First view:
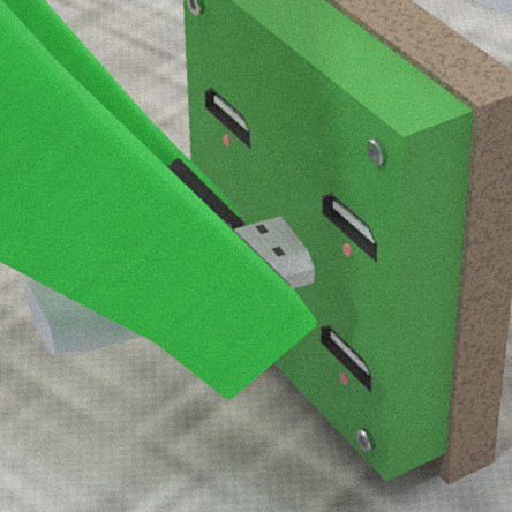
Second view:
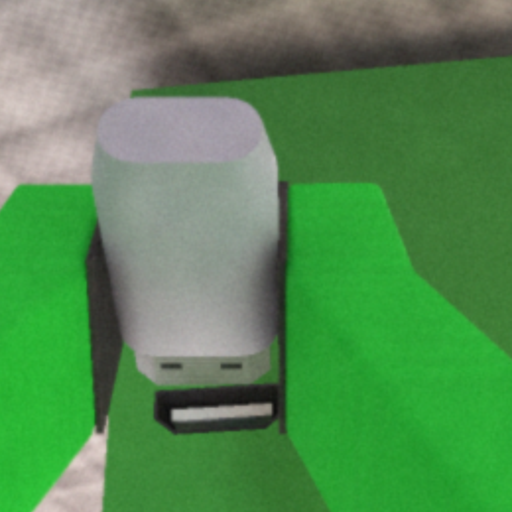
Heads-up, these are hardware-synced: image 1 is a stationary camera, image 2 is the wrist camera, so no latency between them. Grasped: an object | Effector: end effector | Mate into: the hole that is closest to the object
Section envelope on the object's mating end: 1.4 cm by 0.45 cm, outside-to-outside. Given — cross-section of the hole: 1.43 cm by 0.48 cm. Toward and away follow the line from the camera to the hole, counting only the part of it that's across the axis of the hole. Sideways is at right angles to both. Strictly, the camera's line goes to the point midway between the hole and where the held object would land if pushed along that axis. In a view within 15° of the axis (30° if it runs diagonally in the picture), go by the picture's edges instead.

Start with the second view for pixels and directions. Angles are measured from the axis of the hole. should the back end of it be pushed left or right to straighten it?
left
